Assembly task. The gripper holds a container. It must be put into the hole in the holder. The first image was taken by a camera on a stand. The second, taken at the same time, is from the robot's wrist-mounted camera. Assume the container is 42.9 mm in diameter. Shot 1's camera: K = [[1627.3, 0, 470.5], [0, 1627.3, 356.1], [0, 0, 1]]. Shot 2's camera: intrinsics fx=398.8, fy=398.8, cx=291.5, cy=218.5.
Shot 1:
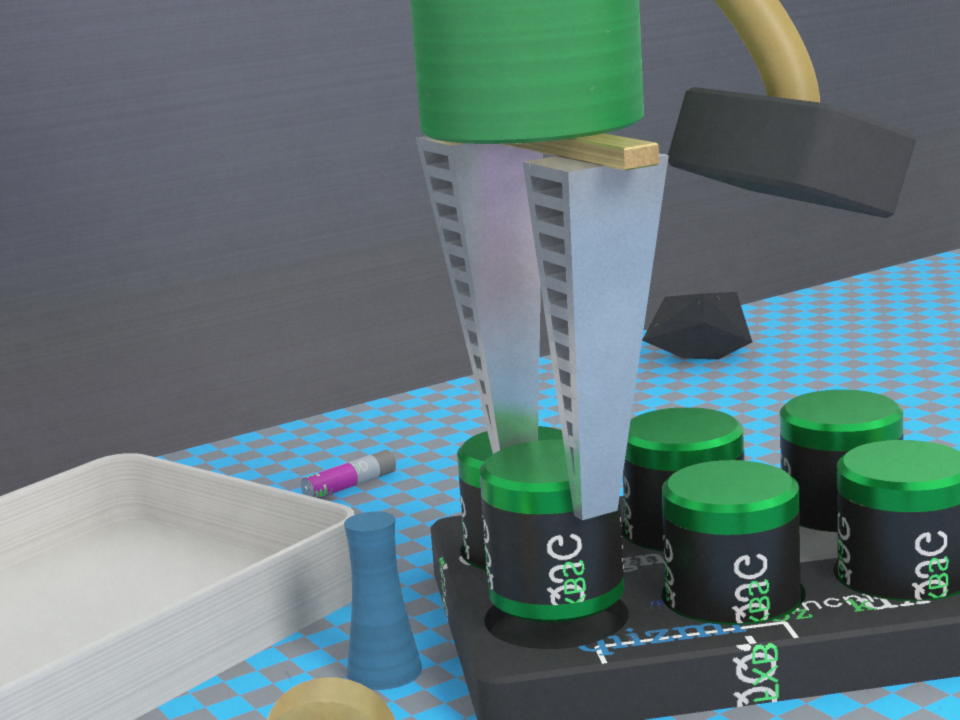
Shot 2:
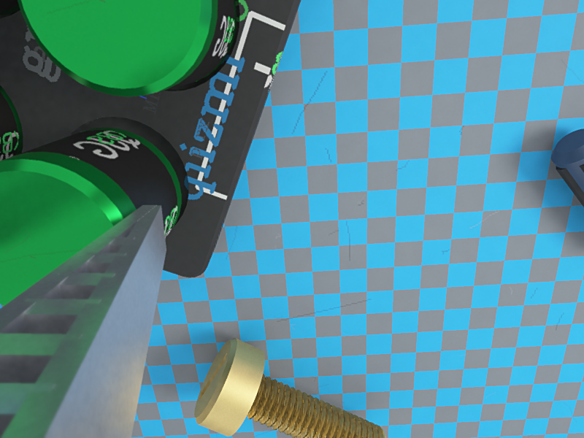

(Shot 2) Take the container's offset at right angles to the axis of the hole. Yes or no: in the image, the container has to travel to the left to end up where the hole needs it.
Yes
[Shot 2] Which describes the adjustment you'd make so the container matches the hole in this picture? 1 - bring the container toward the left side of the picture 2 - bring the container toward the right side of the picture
1
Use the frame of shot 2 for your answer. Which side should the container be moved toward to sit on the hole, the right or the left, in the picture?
left
